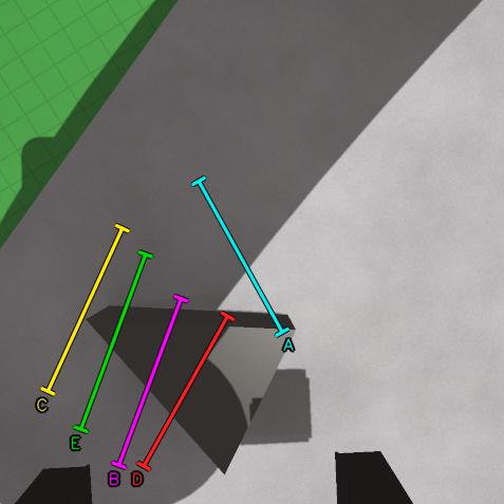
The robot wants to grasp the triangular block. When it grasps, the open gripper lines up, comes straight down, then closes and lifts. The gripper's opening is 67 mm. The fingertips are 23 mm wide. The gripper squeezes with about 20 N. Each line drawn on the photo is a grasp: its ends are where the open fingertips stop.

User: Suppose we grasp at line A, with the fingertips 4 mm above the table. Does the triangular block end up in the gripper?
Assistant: No.
